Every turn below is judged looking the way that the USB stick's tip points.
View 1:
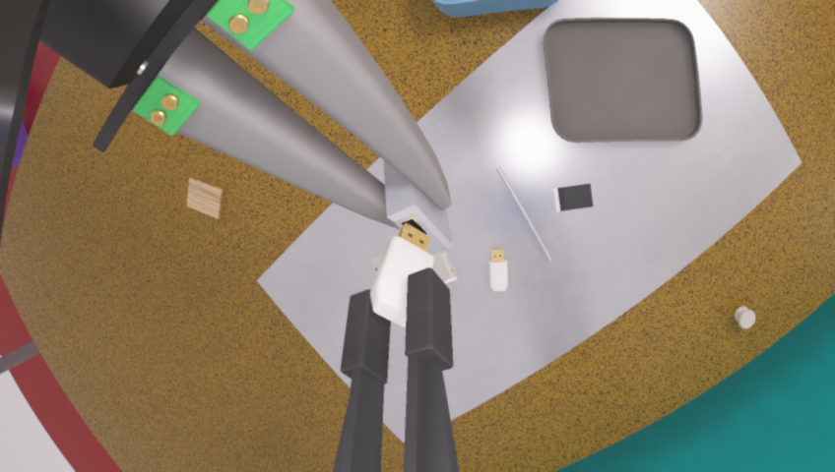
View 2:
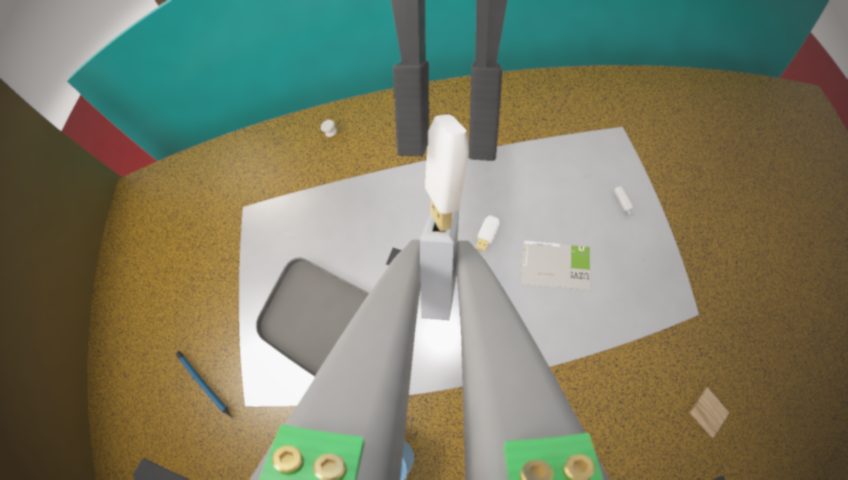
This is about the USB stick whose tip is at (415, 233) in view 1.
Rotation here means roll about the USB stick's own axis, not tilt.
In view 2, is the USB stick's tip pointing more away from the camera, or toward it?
away
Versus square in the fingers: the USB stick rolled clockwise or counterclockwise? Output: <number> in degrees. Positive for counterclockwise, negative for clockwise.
29
